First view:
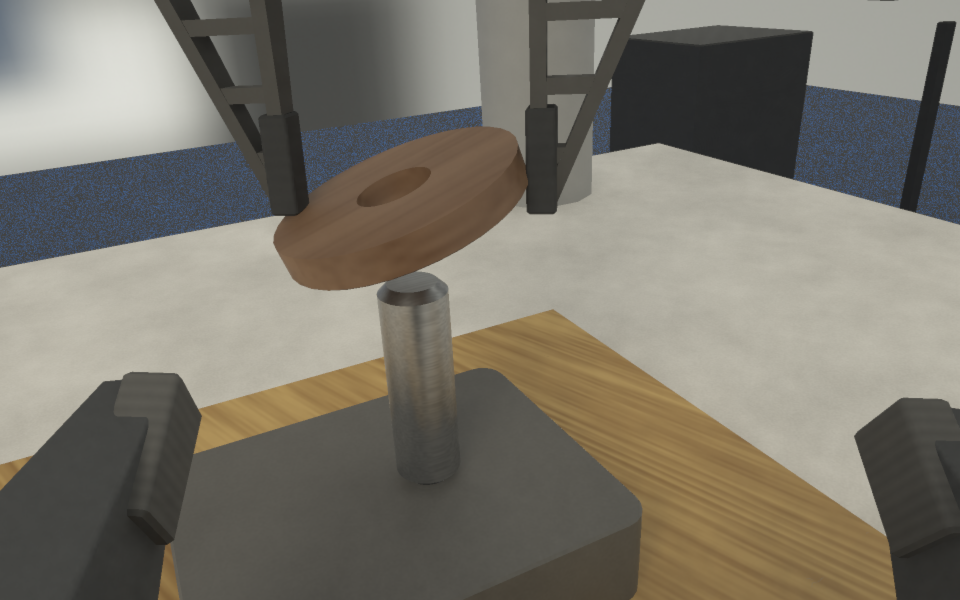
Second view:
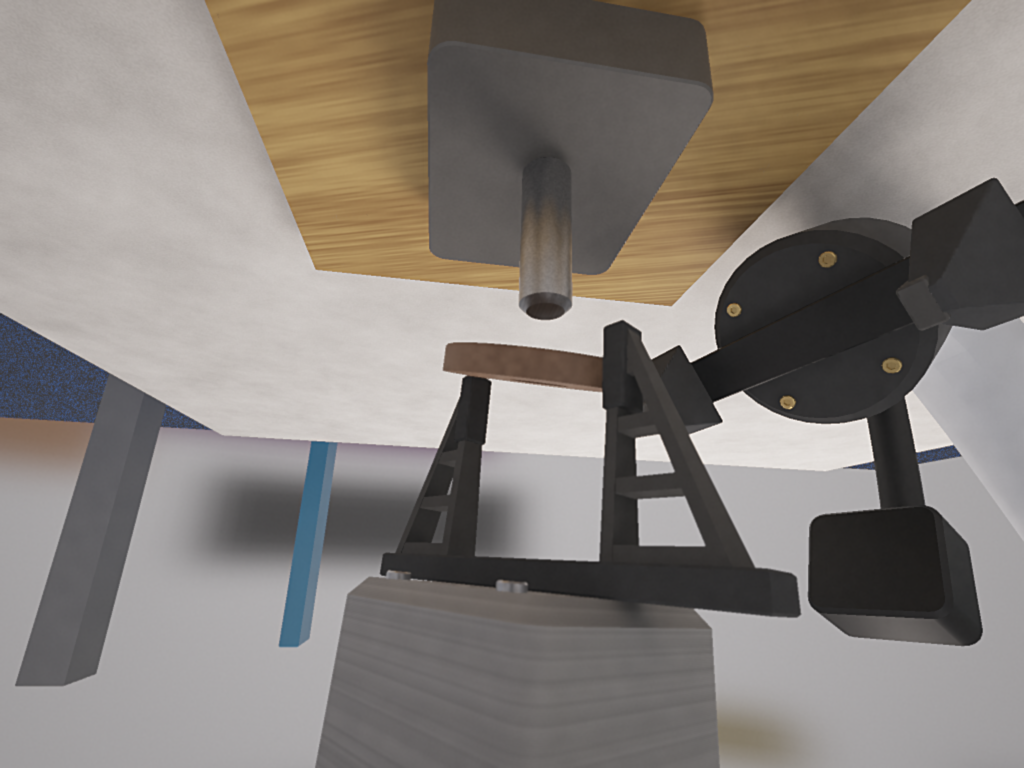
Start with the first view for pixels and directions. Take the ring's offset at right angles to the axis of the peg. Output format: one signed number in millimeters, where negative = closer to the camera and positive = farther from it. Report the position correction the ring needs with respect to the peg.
-0.9
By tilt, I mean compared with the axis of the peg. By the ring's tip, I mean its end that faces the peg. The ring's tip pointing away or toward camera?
away
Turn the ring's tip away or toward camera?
toward
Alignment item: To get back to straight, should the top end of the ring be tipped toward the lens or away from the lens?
The top end should be tipped 4° away from the lens.
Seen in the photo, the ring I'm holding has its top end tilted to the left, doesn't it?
Yes
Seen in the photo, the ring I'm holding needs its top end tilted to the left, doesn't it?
No
